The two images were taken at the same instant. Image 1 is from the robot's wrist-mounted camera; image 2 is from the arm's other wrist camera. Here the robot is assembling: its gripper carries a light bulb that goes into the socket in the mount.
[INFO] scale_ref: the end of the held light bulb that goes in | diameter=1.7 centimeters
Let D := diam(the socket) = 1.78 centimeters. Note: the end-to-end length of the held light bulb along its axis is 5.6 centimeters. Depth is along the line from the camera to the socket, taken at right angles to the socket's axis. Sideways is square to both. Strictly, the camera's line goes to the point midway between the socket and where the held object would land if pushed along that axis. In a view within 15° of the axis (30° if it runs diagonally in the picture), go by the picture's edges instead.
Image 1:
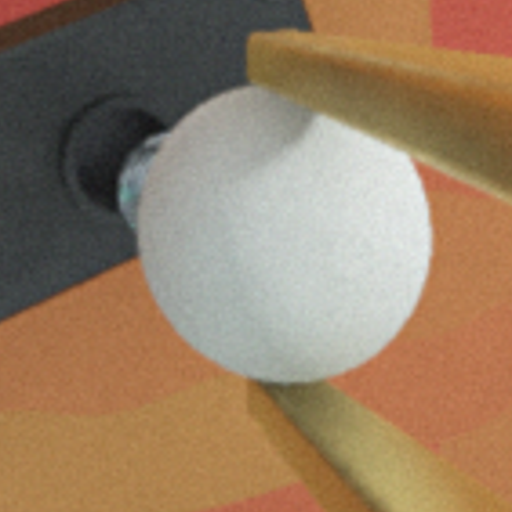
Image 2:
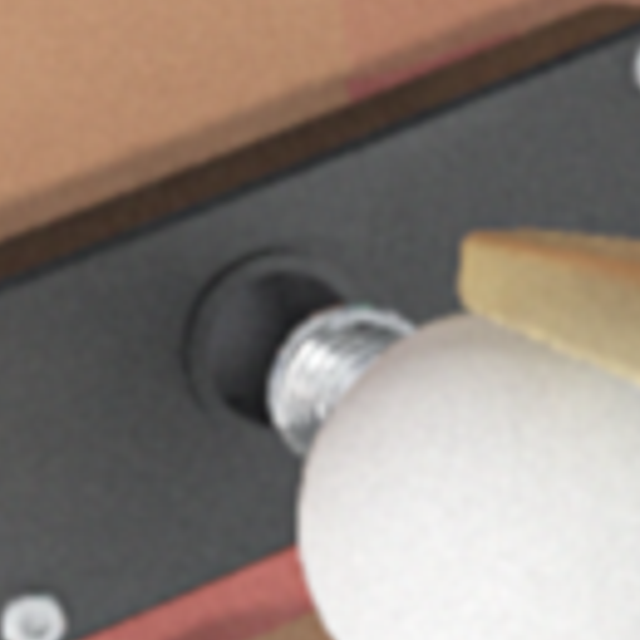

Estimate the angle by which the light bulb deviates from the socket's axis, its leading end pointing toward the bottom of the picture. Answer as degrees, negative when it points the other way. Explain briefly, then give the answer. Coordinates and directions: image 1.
Leading end at (167, 188)
50 mm back along its center line: (327, 244)
If it were straight, that would be at (328, 293)
The difference has a component of 48.0 px toward the top of the picture
At about 8.47 px/mm, that's 48.0 / 8.47 = 5.7 mm
Its rear end leans asin(5.7 / 50) = 7° that way, so its leading end points toward the bottom of the picture
So: 7
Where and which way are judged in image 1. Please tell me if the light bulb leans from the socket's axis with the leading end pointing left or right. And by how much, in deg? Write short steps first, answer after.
Leading end at (167, 188)
50 mm back along its center line: (327, 244)
If it were straight, that would be at (328, 293)
The difference has a component of 0.3 px right
At about 7.62 px/mm, that's 0.3 / 7.62 = 0.0 mm
Its rear end leans asin(0.0 / 50) = 0° that way
So: 0 deg
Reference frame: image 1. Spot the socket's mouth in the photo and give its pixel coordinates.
(126, 160)
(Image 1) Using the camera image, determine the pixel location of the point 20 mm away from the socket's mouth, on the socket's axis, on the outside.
(171, 190)
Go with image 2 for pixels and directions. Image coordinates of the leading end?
(345, 381)
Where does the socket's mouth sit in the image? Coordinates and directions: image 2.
(284, 350)
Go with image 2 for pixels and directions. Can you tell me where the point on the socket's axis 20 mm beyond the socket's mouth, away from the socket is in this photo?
(353, 386)
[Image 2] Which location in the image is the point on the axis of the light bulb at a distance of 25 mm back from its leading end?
(448, 465)
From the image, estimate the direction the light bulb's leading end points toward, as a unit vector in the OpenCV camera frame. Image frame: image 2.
[-0.33, -0.11, 0.94]
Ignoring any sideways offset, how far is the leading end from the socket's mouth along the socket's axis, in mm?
18.0 mm
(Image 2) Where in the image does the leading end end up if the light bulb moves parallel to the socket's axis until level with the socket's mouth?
(283, 349)
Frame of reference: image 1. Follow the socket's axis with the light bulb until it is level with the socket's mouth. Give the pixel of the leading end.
(126, 161)
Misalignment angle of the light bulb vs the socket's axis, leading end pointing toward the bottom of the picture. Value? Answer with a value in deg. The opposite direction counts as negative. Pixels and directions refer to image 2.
-6
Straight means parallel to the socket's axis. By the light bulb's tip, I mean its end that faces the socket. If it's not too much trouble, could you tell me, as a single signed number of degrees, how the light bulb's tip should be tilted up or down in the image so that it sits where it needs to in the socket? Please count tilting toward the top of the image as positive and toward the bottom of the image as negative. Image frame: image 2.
-6°
